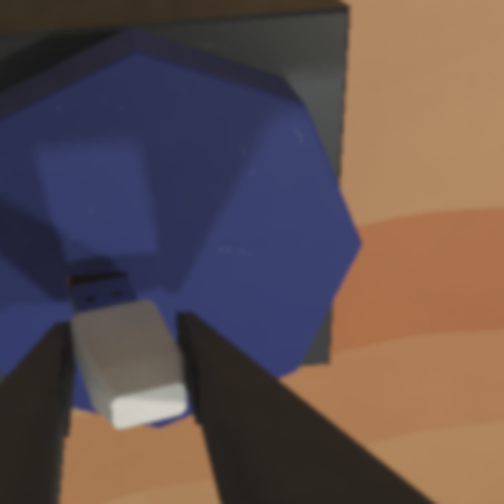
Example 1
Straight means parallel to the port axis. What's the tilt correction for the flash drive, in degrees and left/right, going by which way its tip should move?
12.5° right
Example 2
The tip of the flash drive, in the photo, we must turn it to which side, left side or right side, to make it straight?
right
